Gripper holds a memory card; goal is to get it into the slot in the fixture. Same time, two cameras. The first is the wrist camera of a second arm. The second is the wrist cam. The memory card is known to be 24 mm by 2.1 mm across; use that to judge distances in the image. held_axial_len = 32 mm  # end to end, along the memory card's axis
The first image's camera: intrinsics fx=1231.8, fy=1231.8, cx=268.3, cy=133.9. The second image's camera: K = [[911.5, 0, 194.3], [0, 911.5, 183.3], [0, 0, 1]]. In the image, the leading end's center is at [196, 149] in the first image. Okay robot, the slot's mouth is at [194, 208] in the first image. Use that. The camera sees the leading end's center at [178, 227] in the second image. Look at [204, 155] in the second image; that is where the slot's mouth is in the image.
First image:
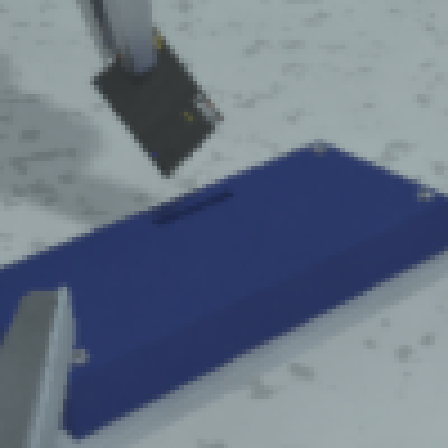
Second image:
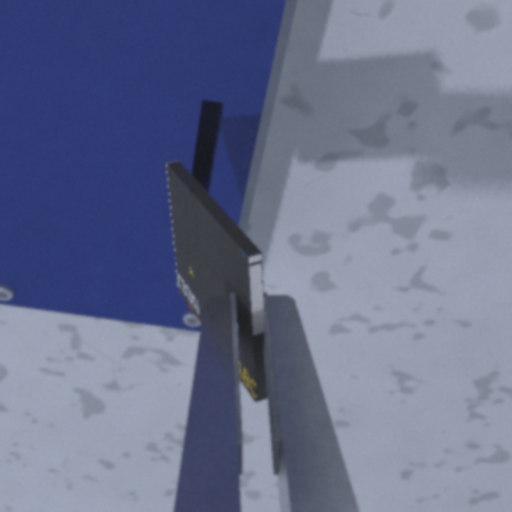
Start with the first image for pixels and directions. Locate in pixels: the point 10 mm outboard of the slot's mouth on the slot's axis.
[192, 174]
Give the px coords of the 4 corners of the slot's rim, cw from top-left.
[150, 221], [227, 190], [236, 195], [159, 226]
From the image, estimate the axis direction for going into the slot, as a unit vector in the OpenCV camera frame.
[0.03, 0.91, 0.41]
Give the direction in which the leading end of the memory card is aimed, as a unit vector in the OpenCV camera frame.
[0.56, 0.77, 0.29]
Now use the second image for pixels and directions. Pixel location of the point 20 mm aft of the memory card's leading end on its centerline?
[224, 287]
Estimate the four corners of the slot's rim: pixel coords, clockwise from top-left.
[202, 99], [224, 102], [207, 205], [186, 202]
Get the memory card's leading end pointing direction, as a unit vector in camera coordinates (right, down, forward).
[-0.35, -0.39, 0.85]
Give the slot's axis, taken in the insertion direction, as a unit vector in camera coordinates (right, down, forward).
[0.09, -0.71, 0.70]
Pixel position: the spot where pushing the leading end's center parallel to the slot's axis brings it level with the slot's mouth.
[188, 151]
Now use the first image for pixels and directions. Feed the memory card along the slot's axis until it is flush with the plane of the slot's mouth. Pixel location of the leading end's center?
[199, 212]
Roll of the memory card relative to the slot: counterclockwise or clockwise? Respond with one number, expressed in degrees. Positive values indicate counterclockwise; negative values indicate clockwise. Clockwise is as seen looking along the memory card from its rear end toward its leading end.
7.7
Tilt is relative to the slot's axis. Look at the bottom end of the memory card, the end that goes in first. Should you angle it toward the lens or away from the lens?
away
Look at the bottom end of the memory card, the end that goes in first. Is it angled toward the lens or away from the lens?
toward
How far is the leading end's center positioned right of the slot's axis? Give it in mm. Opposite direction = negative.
1.4
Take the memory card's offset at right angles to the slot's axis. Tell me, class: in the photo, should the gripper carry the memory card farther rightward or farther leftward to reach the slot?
It should carry it farther leftward.
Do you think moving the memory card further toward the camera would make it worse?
Yes
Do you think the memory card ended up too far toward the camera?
Yes
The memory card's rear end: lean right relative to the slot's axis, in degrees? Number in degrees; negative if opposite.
-32.3
